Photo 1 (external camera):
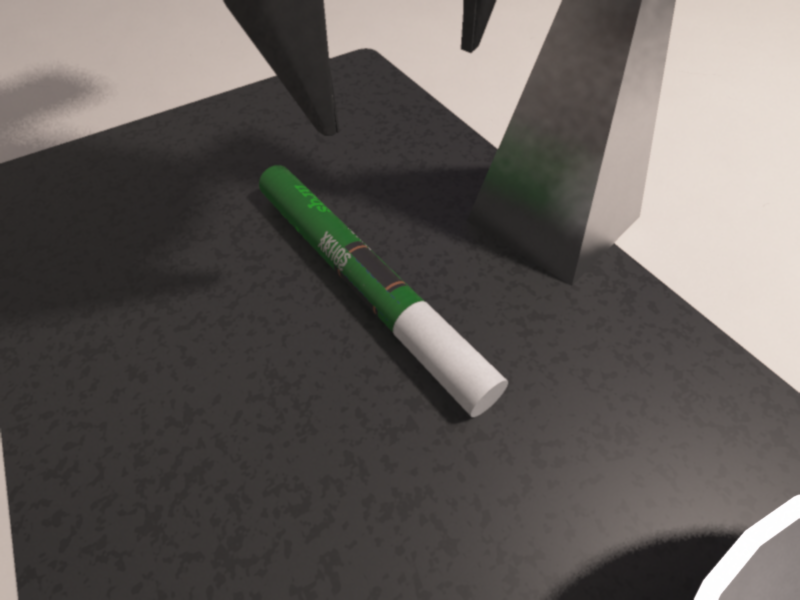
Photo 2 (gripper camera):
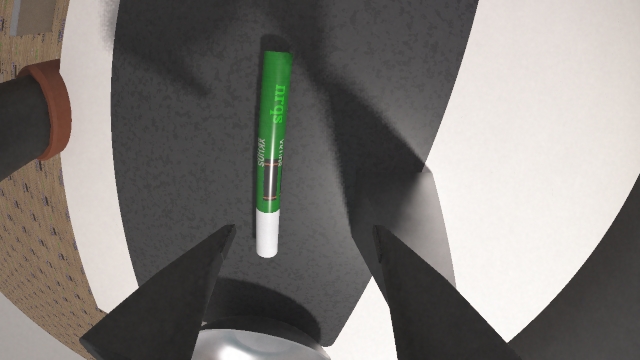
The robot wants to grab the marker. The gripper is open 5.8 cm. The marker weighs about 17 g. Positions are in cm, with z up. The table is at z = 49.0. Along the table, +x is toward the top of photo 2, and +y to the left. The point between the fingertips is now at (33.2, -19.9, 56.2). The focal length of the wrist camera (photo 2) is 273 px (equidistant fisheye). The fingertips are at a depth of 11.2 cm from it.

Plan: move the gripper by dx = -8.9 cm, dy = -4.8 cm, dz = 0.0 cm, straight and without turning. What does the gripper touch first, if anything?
The solid steel pyramid

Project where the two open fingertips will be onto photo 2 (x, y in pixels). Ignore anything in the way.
(338, 340) and (427, 333)

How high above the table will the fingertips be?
7.2 cm

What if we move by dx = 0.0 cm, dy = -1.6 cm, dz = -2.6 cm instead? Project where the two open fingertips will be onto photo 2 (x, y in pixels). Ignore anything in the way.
(280, 198) and (395, 197)

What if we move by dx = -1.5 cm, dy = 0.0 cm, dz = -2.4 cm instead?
(252, 225) and (363, 225)

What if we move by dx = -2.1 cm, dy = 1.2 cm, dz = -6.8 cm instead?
(251, 192) and (336, 192)

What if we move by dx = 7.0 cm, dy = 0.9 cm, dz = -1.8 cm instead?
(210, 56) and (355, 47)

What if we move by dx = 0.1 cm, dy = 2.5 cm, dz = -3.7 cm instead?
(212, 185) and (315, 185)

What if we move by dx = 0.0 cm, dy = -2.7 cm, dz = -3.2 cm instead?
(302, 193) and (412, 192)

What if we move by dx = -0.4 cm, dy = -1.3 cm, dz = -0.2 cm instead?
(265, 233) and (398, 232)

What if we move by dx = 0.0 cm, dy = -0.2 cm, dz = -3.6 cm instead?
(258, 188) and (366, 187)
